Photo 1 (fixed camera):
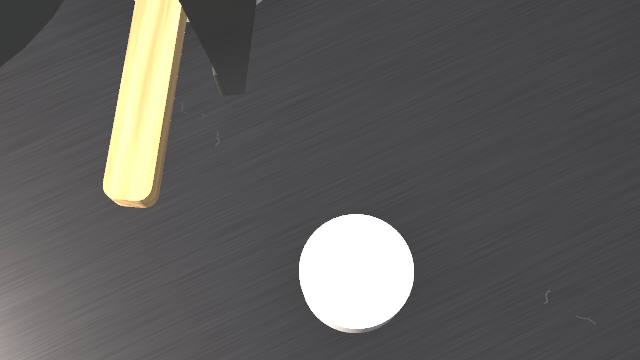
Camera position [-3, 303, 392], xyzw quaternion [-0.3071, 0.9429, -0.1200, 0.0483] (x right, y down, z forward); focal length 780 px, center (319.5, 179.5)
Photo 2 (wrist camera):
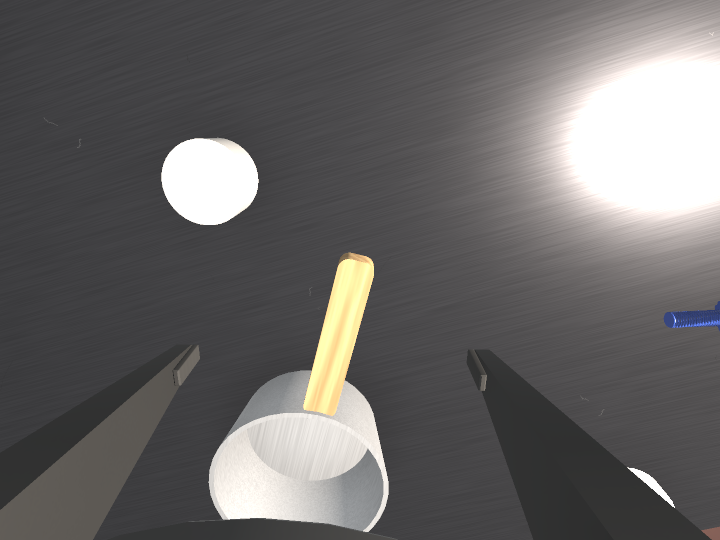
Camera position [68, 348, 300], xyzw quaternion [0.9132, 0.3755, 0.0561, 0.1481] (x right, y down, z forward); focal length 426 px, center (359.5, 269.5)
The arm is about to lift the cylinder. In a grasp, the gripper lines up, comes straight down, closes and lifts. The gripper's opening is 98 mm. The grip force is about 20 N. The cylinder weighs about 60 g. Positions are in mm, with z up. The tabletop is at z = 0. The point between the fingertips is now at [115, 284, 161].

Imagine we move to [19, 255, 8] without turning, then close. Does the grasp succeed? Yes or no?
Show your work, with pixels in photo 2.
Open fingertips: [143, 178] and [288, 180]
Their height above the table: 8 mm
Way in: clear.
The fingers overlap it by 22 mm from their tips.
Width at the pads: 53 mm
Once gripped, the pads press on it head-on.
Weight: about 60 g
Center of mass: [212, 180], 1 mm horizontally from the middle of where it's gripped
The pads can hold that.
Answer: Yes

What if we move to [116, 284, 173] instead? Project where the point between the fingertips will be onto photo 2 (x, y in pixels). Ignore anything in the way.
[332, 372]

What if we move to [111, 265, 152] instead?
[294, 366]
